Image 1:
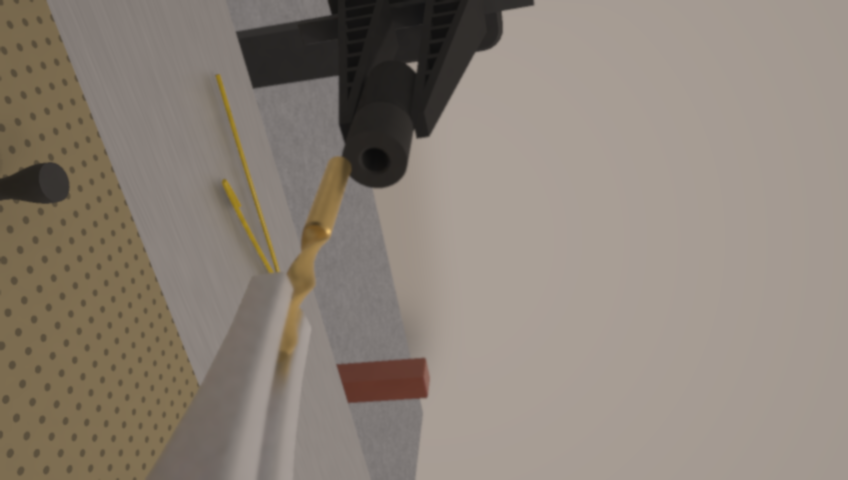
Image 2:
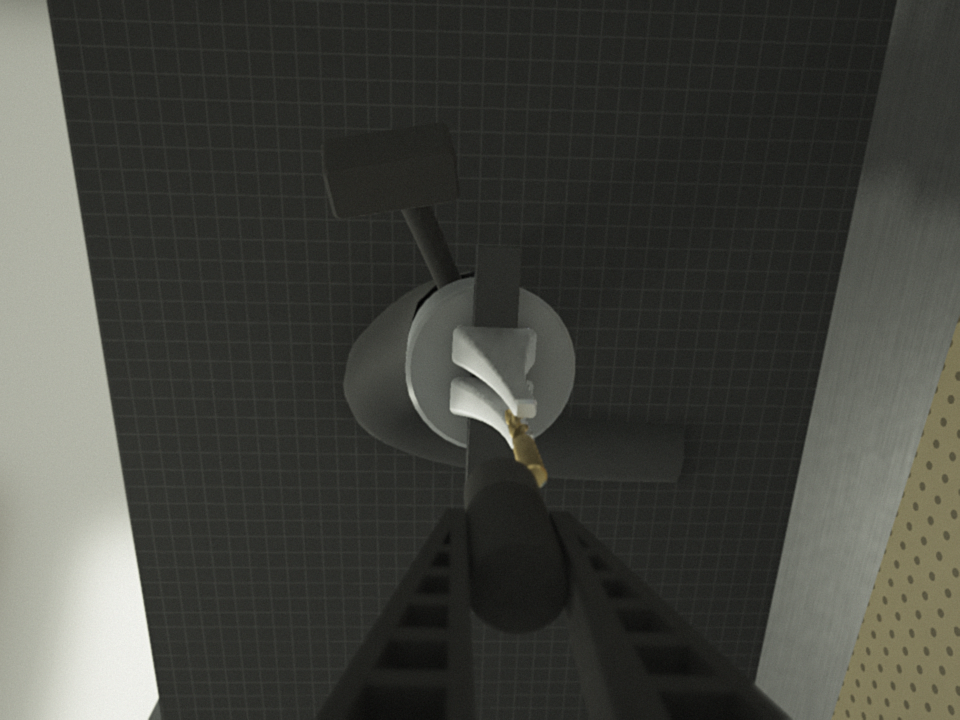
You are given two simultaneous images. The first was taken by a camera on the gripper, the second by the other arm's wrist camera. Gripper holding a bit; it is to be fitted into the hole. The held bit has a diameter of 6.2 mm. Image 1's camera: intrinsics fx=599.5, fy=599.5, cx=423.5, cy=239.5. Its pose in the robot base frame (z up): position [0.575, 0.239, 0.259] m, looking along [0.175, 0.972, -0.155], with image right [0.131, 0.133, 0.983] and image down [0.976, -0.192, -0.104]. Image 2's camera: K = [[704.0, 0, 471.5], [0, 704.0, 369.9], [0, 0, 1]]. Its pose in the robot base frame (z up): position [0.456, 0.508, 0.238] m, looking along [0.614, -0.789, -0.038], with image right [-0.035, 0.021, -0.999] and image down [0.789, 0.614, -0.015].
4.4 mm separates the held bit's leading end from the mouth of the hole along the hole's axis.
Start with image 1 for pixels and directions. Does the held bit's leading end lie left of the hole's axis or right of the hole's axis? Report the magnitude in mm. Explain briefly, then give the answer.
Leading end at (339, 165), hole at (374, 160)
Gap along the axis ≈ 4.4 mm
Pushed straight in, it lands at (342, 156)
Its miss has a component of 31.9 px left
Scale that way ≈ 3.82 px/mm
Offset = 31.9 / 3.82 = 8.4 mm
Final answer: left, 8.4 mm
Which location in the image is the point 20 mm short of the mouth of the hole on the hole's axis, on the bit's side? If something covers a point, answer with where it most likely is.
(363, 204)
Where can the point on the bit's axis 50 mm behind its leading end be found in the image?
(293, 301)
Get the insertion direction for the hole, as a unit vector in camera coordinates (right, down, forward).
[0.07, -0.63, 0.78]
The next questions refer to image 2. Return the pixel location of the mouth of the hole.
(501, 493)
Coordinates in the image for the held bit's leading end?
(534, 477)
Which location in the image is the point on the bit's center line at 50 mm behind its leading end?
(517, 425)
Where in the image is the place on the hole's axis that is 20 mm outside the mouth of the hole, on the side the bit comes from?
(496, 466)
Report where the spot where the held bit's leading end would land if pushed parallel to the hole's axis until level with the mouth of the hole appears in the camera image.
(536, 483)
